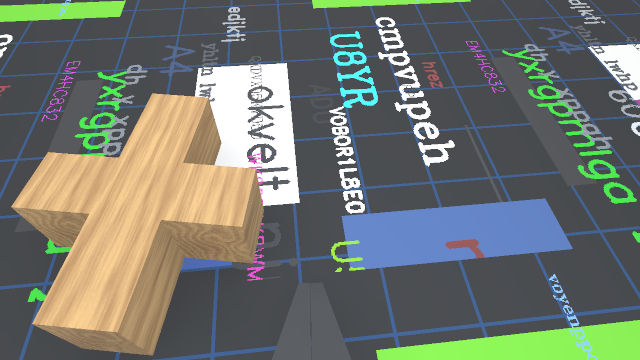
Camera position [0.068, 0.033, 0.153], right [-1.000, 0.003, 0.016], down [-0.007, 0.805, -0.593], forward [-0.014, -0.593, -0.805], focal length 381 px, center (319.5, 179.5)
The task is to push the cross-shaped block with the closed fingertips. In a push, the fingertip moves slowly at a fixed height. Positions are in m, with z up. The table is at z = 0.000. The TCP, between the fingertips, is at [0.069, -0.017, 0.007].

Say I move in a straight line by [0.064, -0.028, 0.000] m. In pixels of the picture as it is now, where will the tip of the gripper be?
[162, 232]

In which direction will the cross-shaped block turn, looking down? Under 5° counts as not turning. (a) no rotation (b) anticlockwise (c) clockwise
a

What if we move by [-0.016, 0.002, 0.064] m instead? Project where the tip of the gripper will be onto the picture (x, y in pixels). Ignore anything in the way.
[373, 216]

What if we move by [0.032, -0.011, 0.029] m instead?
[216, 237]

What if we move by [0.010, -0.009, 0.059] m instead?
[273, 192]
